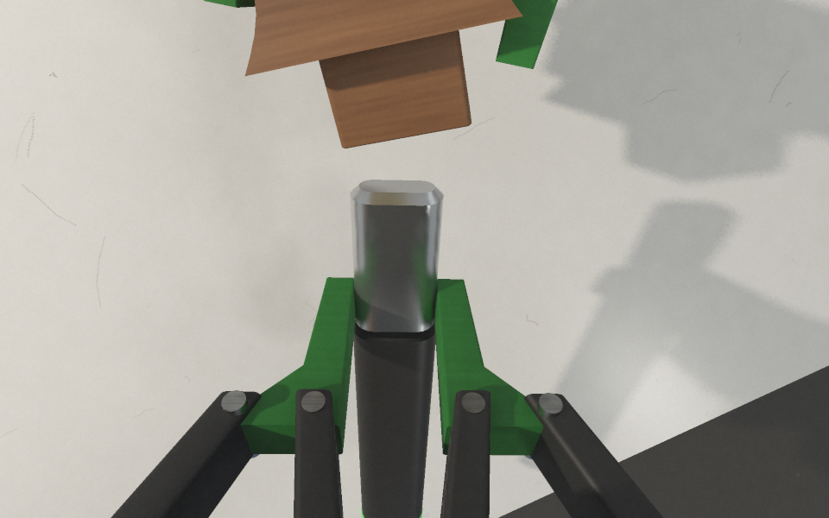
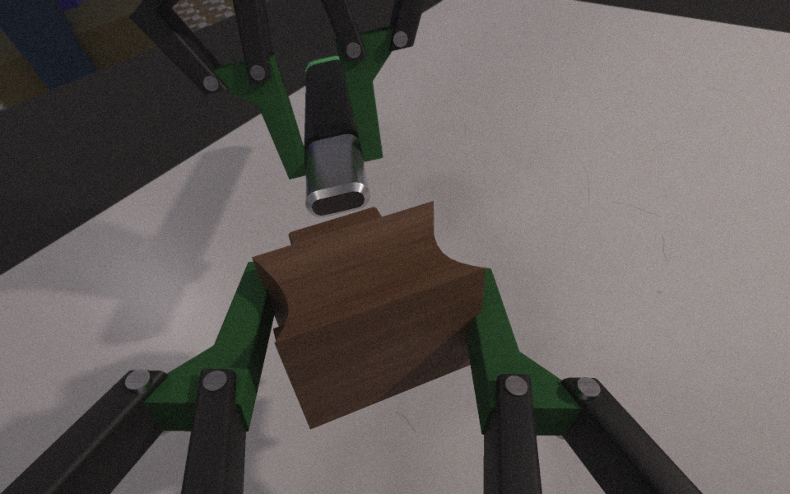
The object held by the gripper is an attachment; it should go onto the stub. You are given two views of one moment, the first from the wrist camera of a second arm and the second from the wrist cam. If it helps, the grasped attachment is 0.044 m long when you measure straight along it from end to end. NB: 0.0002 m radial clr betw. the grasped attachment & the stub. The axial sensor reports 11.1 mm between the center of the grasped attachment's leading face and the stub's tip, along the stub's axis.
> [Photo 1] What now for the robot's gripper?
Swing the attachment's tail end 13° to the right and 7° nearer to the camera, pivoting on its leading end. Turn it 5° anticlockwise, as seen from its tail end. Shift the attachment 2.2 mm to the left and 5.2 mm nearer to the camera. Then push it straight on.

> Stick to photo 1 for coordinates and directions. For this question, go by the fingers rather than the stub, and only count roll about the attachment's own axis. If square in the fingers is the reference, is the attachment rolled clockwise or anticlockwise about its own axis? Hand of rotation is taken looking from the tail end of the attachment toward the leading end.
Anticlockwise
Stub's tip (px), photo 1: [397, 186]
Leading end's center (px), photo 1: [408, 128]
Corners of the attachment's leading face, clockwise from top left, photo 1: [355, 130], [470, 108], [472, 125], [341, 149]
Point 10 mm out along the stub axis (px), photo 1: [397, 142]
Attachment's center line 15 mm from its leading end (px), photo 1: [393, 53]
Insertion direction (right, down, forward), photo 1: [-0.03, 0.82, 0.57]
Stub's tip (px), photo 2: [338, 203]
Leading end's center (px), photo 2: [336, 239]
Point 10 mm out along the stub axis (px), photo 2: [339, 221]
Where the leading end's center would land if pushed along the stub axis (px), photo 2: [335, 218]
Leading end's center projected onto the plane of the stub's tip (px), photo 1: [407, 176]

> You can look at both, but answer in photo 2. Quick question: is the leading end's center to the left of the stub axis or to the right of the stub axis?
Left

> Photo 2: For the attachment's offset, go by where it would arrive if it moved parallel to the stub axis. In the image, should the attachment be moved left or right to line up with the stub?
Right

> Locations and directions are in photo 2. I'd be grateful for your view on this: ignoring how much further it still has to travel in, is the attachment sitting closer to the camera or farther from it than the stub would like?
farther

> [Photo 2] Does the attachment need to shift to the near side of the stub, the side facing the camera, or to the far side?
near

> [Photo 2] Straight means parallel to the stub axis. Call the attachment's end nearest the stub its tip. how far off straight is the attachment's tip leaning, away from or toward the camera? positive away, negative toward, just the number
-5°

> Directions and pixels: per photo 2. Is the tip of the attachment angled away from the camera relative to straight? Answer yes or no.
no
